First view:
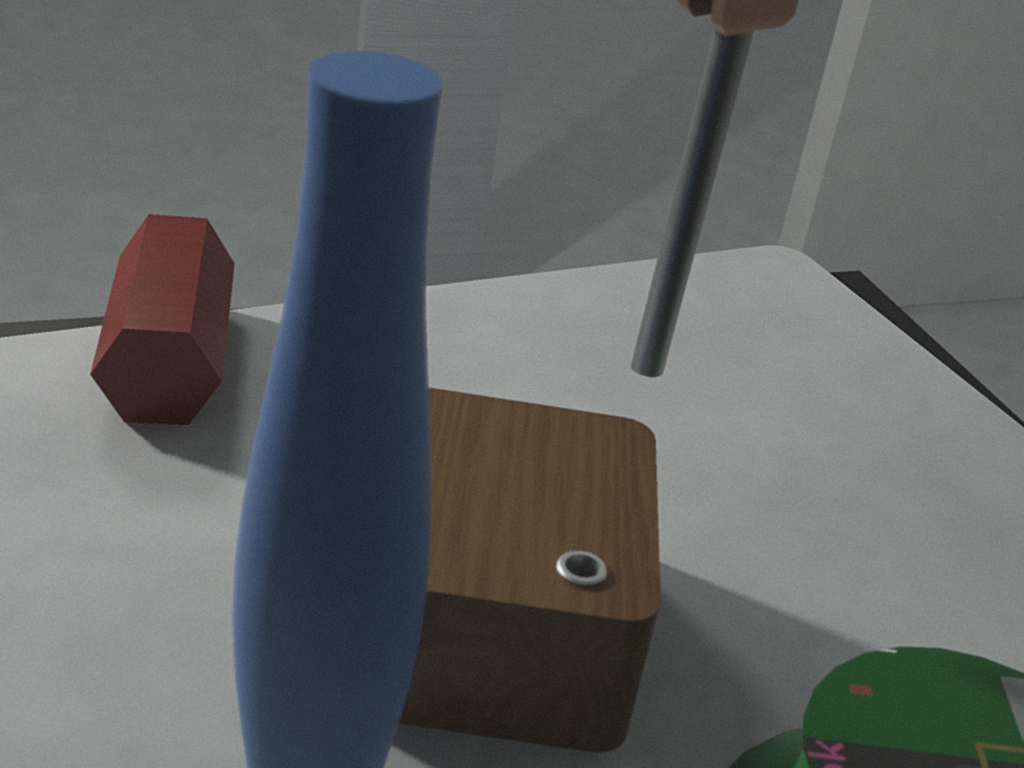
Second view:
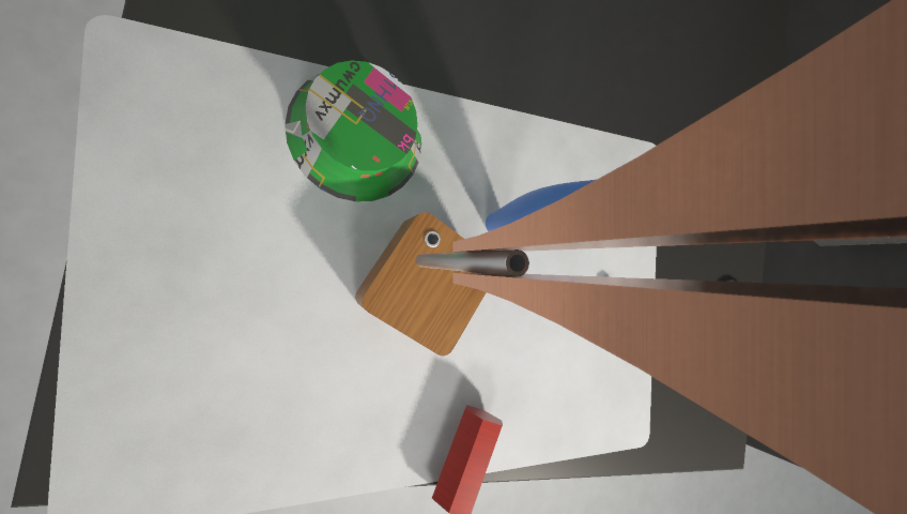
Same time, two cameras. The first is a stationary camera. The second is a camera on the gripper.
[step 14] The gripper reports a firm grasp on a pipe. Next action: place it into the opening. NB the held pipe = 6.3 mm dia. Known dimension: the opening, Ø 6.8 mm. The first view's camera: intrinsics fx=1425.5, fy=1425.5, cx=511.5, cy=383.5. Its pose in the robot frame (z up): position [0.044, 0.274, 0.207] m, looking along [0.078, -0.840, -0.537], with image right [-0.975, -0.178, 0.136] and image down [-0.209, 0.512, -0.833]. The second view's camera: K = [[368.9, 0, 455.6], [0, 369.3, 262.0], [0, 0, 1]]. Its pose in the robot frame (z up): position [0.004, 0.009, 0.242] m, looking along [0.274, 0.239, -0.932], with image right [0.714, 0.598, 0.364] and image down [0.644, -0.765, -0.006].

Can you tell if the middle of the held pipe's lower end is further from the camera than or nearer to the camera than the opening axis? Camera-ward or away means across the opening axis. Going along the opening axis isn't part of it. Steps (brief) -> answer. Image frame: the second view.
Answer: The second view: tip at [421, 260], opening at [432, 238]
The first view: tip at [646, 368], opening at [582, 565]
Let g be the gap along the axis, d the offset away from the second view's camera, and s the offset downward in the second view
s ≈ 10.5 mm
In the second view it looks -7.5 mm out along the axis: 0.31 g + 0.95 d - 0.07 s = -7.5
In the first view it looks 38.5 mm out along the axis: 0.78 g - 0.47 d + 0.42 s = 38.5
Solving: g = 32.9 mm, d = -17.9 mm
=> Nearer
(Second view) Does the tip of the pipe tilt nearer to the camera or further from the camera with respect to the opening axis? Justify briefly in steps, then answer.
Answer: Tip at [421, 260]
50 mm back along its center line: [453, 261]
If it were straight, that would be at [460, 258]
The difference has a component of 7.4 px nearer to the camera
At about 2.6 px/mm, that's 7.4 / 2.6 = 2.8 mm
Its tail end leans asin(2.8 / 50) = 3° that way, so its tip points further from the camera
=> Further
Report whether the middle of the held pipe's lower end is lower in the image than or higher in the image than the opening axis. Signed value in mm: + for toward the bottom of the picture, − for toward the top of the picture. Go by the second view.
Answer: 10.5
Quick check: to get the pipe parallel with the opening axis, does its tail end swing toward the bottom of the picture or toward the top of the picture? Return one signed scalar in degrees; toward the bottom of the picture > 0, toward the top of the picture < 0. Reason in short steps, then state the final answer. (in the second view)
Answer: Tip at [421, 260]
50 mm back along its center line: [453, 261]
If it were straight, that would be at [460, 258]
The difference has a component of 1.3 px toward the bottom of the picture
At about 2.79 px/mm, that's 1.3 / 2.79 = 0.5 mm
Its tail end leans asin(0.5 / 50) = 1° that way, so its tip points toward the top of the picture
=> -1
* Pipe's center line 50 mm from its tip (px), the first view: [711, 117]
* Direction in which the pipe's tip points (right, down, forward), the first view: [-0.17, 0.85, 0.50]
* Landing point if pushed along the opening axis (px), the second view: [405, 261]
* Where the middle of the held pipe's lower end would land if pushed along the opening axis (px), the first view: [616, 507]
